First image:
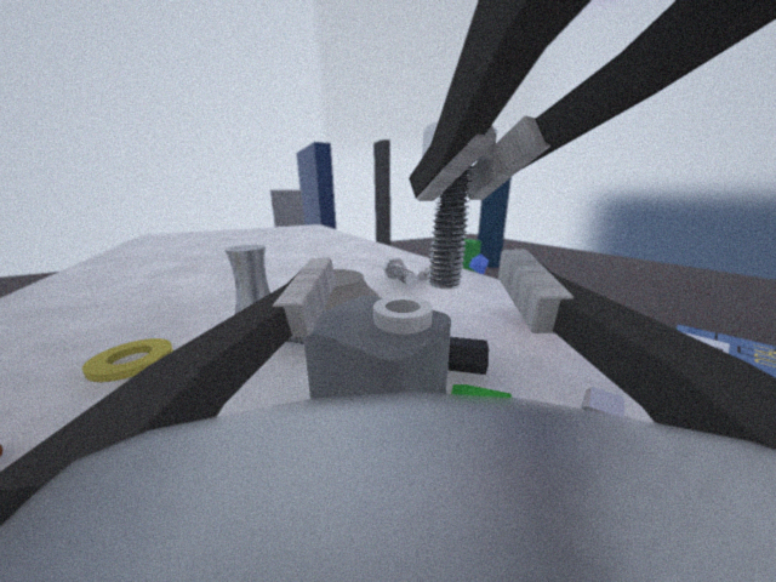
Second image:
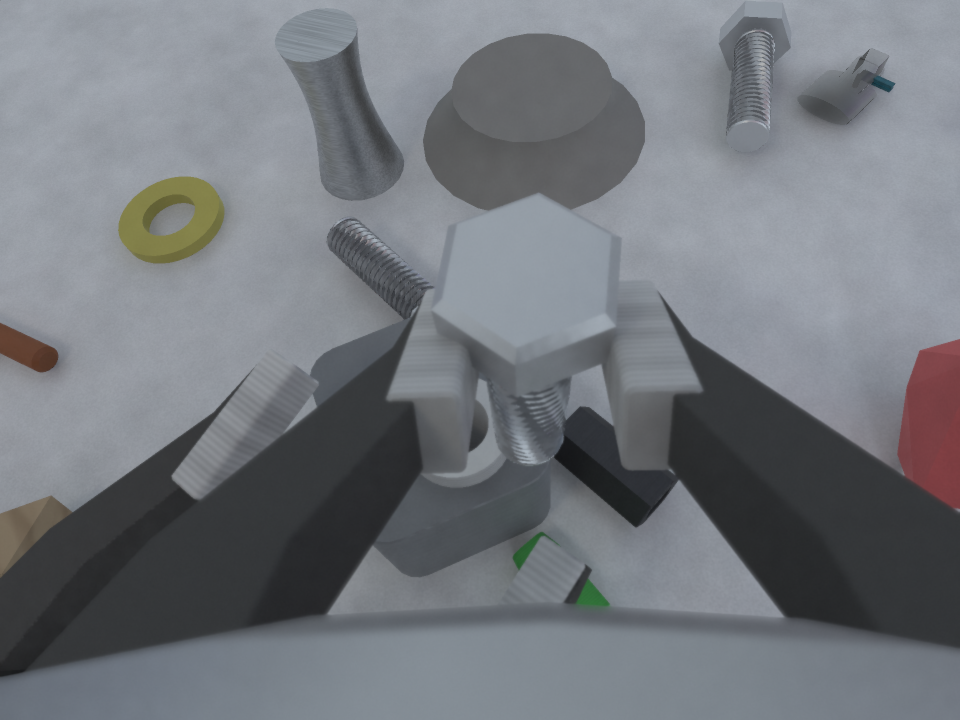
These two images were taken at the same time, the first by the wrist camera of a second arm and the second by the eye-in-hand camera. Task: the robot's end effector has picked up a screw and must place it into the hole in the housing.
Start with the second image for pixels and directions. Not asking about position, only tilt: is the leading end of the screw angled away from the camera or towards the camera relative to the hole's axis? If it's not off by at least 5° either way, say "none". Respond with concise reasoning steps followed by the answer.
If it were straight, the screw would be seen about 22° from end-on
It's seen about 20° from end-on
Its top leans 22 - 20 = 2° towards the camera, so its leading end points away from the camera
So: none
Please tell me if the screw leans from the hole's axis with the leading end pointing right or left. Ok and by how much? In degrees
left, 1°
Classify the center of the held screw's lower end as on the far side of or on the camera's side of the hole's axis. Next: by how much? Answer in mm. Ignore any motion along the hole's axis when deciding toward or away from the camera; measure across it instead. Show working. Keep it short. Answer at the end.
The second image: leading end at (529, 434), hole at (455, 424)
The first image: leading end at (443, 284), hole at (402, 305)
Let g be the gap along the axis, d the offset away from the second image's camera, and s the offset to the right in the second image
s ≈ 16.8 mm
In the second image it looks -7.5 mm out along the axis: 0.42 g + 0.9 d - 0.11 s = -7.5
In the first image it looks 10.5 mm out along the axis: 0.93 g + 0.26 d + 0.27 s = 10.5
Solving: g = 9.4 mm, d = -10.7 mm
So: camera's side, 10.7 mm
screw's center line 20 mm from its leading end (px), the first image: (448, 242)
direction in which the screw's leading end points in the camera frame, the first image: [-0.03, 0.94, 0.34]
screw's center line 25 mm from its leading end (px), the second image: (528, 389)
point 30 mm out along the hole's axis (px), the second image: (436, 367)
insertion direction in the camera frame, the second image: [0.10, 0.47, 0.88]
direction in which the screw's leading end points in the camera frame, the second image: [0.07, 0.44, 0.90]
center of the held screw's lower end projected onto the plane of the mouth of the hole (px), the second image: (530, 449)
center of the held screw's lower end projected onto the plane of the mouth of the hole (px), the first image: (442, 302)
